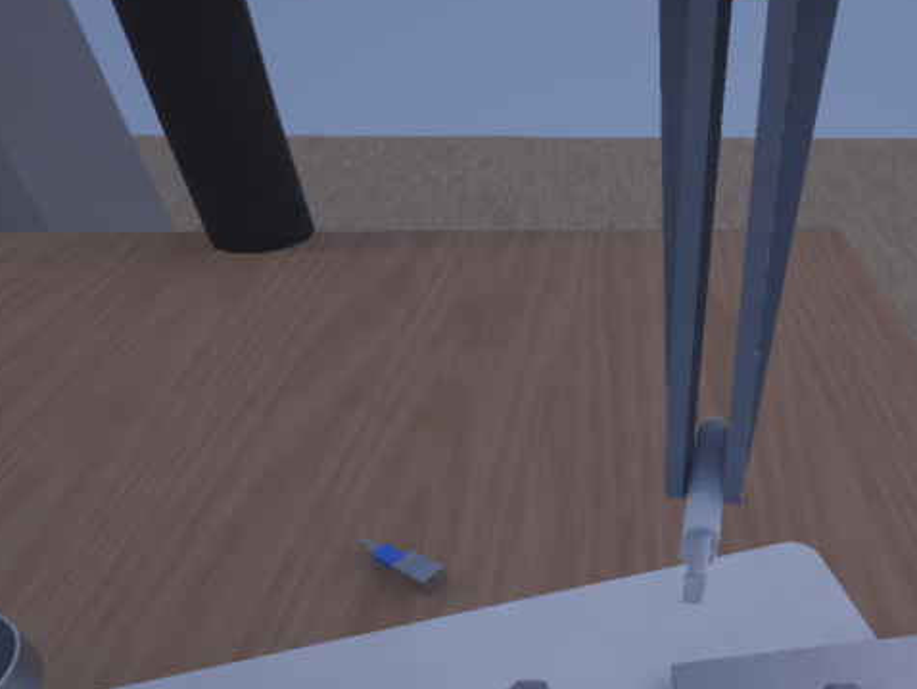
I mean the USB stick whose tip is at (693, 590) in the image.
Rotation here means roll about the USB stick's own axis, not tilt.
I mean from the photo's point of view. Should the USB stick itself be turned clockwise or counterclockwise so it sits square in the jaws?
Counterclockwise
